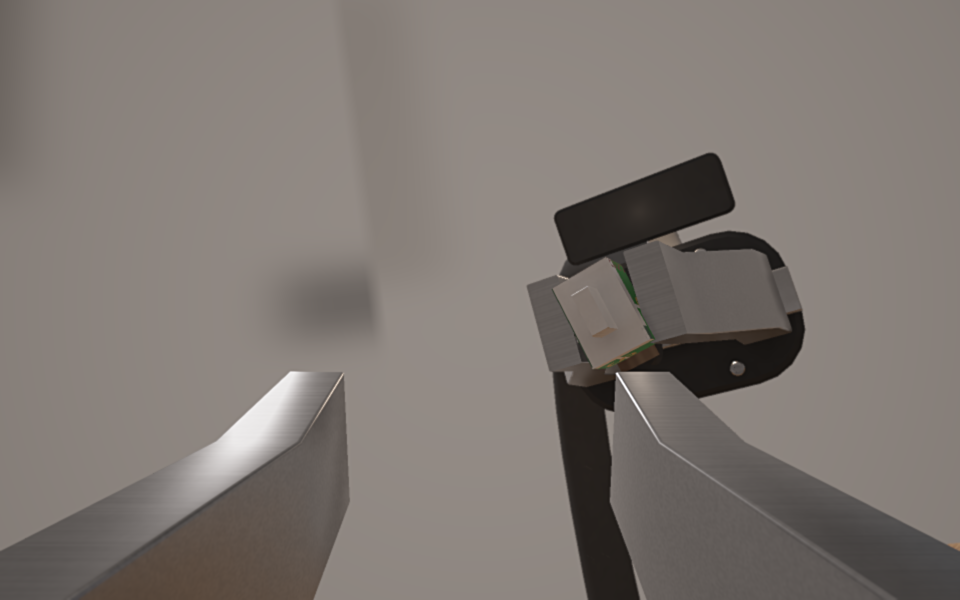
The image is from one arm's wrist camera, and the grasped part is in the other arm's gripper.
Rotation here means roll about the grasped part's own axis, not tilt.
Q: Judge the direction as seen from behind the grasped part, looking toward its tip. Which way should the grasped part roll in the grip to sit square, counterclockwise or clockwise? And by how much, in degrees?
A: 12° counterclockwise
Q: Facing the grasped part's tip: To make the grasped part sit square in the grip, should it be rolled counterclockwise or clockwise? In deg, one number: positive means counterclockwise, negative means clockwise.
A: -12
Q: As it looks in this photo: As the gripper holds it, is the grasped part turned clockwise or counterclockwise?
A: Counterclockwise
